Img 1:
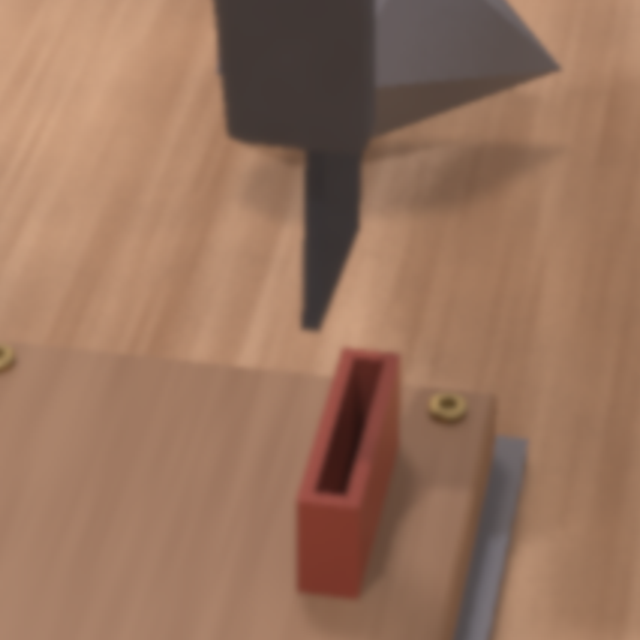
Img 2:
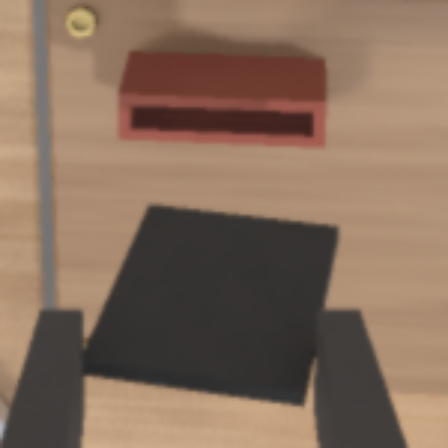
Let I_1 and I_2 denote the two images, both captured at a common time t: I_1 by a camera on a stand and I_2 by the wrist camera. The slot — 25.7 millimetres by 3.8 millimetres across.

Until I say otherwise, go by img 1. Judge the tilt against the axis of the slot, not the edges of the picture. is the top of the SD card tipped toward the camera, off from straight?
no
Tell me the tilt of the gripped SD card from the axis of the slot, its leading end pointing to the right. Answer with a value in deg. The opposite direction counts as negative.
-1
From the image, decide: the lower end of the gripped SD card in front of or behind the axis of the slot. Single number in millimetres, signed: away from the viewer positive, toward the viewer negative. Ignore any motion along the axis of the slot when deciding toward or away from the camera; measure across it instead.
-3.8
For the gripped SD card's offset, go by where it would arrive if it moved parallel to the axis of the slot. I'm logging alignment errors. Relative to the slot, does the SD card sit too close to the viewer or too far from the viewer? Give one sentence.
It sits too close to the viewer.
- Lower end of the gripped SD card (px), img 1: (331,279)
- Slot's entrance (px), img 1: (350,424)
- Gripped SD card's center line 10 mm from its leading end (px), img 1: (333,196)
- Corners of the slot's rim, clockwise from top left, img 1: (353,356), (385,360), (346,497), (313,493)
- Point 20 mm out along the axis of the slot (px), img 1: (350,282)
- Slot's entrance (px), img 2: (221,121)
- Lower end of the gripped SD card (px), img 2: (242,221)
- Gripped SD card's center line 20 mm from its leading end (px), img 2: (212,316)
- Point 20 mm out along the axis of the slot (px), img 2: (211,196)
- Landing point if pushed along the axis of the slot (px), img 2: (250,131)
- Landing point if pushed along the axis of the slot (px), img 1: (331,445)
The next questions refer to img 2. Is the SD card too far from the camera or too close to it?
Too far from the camera, by 1.0 mm.
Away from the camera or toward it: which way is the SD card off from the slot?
away
